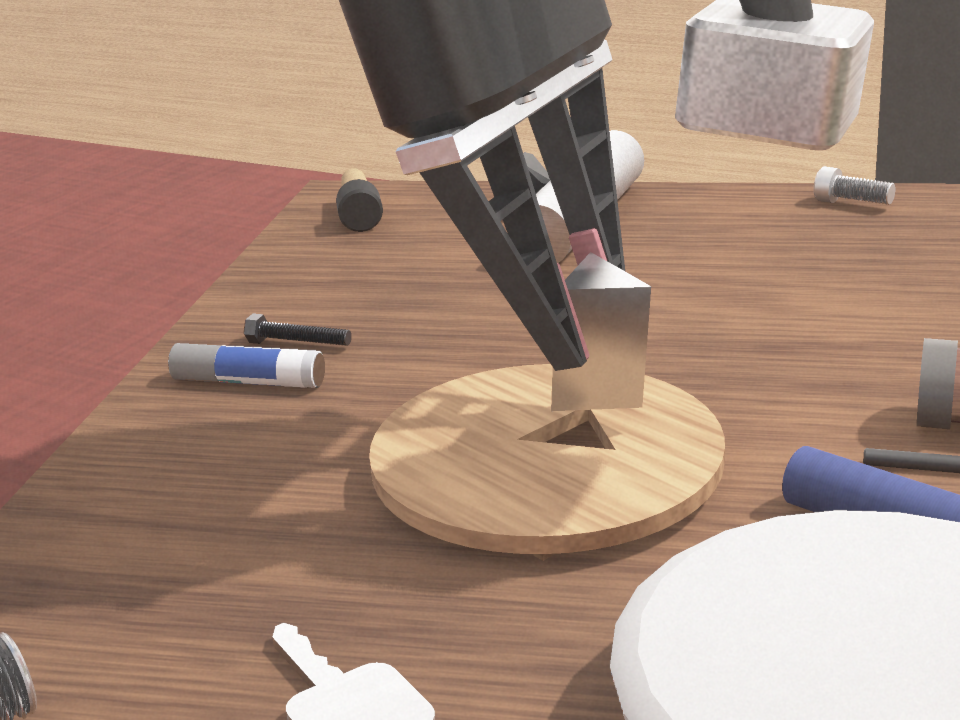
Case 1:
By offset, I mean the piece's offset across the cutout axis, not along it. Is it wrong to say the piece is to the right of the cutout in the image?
No

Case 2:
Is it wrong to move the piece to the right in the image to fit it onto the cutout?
Yes

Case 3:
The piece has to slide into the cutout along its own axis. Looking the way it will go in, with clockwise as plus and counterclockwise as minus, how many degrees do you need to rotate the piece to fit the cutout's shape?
+23°

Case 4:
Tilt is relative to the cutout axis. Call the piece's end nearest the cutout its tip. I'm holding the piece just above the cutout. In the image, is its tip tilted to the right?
No

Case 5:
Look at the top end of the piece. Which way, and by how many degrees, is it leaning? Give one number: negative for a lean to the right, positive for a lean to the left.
-4°

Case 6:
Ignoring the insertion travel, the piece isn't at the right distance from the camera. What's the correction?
Bring it closer to the camera.

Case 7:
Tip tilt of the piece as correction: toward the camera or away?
As correction, the tip should be tilted 4° toward the camera.

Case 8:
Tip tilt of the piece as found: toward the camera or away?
As found, the tip is tilted 4° away from the camera.

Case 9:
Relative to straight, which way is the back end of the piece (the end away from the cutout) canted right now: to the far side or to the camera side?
Camera side
